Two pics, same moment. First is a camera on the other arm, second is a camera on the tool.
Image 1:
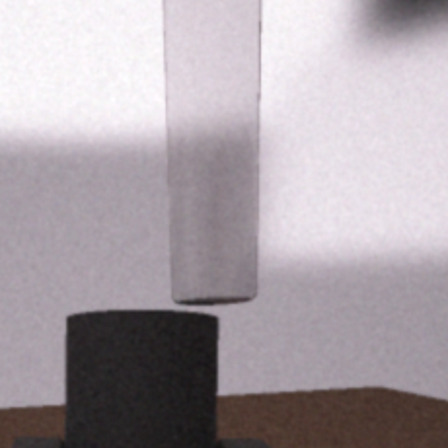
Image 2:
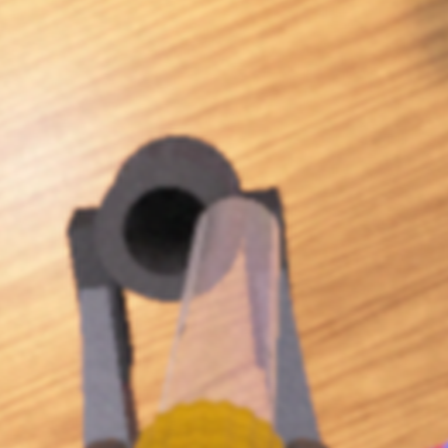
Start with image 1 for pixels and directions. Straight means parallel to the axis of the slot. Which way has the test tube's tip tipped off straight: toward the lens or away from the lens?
Away from the lens, by 15°.

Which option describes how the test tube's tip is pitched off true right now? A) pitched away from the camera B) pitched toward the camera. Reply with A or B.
A

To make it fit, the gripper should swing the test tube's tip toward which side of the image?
Left

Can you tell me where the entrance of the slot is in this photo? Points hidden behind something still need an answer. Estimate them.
[141, 319]

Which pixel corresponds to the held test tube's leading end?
[213, 300]

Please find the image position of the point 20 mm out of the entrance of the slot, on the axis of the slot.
[142, 225]

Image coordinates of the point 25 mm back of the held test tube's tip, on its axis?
[212, 173]

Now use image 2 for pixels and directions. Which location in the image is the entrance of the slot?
[168, 231]

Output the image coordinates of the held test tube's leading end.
[238, 234]

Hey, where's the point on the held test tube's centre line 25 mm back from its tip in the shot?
[231, 287]

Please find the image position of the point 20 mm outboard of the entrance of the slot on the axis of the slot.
[163, 247]

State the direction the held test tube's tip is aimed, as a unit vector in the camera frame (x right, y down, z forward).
[0.08, -0.41, 0.91]

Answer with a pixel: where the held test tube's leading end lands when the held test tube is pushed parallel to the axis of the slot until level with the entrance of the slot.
[237, 231]

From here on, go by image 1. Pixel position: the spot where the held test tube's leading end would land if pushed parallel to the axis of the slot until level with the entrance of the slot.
[213, 320]
